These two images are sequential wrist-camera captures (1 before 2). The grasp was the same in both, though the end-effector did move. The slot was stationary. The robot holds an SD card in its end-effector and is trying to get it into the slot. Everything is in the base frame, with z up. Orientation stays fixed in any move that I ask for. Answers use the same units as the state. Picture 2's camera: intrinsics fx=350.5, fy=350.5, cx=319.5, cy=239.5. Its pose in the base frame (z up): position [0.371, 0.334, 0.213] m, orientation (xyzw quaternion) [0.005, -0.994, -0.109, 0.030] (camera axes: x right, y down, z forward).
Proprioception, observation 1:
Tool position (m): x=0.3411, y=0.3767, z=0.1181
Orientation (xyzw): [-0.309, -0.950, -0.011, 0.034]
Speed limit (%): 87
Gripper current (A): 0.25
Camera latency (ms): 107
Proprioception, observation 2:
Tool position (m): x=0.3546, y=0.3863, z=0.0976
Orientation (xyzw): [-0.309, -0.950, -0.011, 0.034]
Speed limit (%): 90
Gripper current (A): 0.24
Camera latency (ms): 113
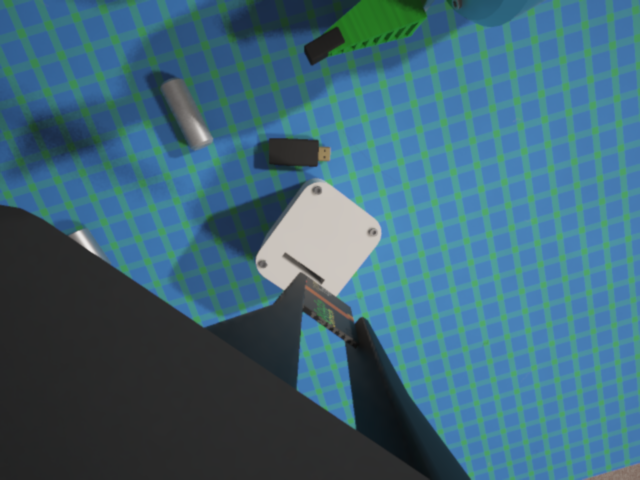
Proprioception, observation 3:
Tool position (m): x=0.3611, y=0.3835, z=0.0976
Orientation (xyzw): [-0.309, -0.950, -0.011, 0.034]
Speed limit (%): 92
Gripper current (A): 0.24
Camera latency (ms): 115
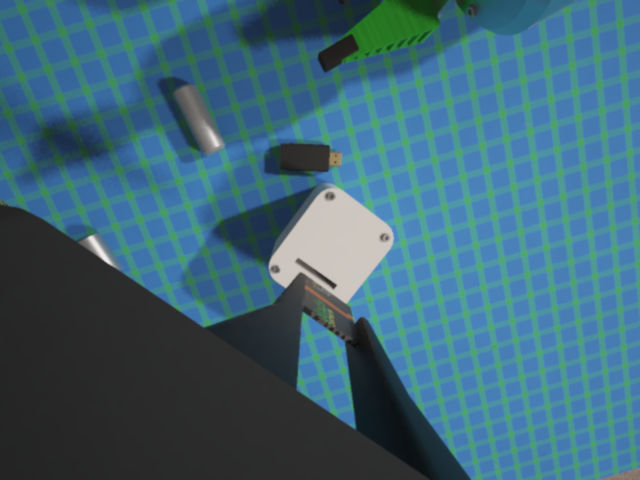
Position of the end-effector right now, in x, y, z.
x=0.3611, y=0.3835, z=0.0976

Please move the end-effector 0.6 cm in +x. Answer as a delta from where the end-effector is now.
x=0.0060, y=0.0000, z=0.0000
